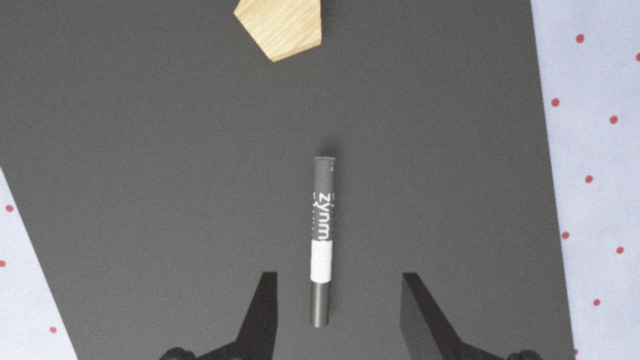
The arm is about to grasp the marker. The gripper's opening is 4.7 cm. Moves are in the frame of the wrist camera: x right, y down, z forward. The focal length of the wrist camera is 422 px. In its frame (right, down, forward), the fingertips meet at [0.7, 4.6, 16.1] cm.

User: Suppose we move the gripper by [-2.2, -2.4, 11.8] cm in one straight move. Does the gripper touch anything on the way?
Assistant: No.

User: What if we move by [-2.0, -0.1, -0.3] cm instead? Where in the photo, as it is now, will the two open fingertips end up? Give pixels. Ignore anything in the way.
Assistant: [222, 299] and [348, 300]

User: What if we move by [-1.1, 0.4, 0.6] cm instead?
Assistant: [252, 304] and [371, 305]

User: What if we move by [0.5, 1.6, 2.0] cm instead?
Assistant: [294, 323] and [404, 324]

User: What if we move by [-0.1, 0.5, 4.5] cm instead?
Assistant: [283, 282] and [380, 283]
